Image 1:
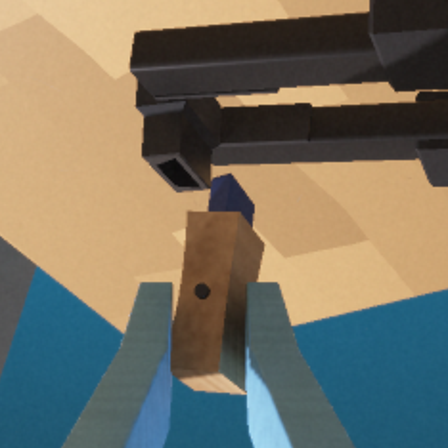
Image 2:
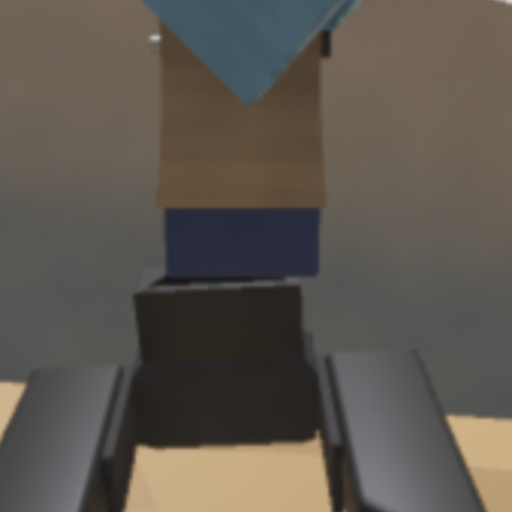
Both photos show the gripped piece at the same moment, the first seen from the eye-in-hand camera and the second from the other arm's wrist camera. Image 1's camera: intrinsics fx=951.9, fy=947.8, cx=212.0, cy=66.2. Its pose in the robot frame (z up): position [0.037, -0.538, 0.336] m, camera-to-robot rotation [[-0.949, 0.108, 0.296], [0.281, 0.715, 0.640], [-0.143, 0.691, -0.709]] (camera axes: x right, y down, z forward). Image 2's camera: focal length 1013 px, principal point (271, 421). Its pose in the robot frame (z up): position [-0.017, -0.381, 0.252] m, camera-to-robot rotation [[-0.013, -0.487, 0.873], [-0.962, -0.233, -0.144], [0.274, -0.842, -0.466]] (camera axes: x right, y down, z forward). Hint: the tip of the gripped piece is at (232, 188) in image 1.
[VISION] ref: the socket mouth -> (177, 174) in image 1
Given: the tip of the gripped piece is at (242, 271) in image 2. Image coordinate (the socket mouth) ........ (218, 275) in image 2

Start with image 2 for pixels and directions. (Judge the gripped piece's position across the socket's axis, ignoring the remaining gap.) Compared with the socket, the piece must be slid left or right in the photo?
Left
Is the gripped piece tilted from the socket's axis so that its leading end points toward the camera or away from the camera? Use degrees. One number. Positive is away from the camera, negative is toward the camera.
-6
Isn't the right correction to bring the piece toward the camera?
No
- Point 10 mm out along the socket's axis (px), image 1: (175, 217)
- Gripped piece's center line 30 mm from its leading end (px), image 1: (213, 330)
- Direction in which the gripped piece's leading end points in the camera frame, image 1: [0.14, -0.86, 0.48]
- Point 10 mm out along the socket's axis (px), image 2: (212, 202)
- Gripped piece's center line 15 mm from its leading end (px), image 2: (241, 139)
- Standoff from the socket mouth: 0.61 cm
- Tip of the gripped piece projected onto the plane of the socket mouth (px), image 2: (245, 319)
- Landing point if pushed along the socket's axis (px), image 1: (233, 162)
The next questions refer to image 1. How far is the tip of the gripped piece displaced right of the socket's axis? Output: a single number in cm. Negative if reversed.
+1.20
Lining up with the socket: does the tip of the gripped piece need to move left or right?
Left
